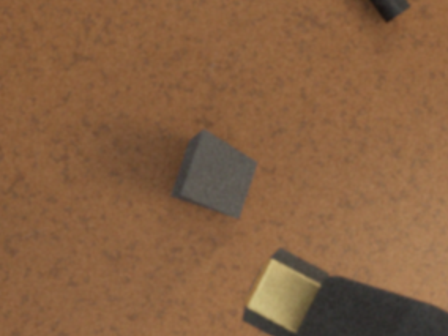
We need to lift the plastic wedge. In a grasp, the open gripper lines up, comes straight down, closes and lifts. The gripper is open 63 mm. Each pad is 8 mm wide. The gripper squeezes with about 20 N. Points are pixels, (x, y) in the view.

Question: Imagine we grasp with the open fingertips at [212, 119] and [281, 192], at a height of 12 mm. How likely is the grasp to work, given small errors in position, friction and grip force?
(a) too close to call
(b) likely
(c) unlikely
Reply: c
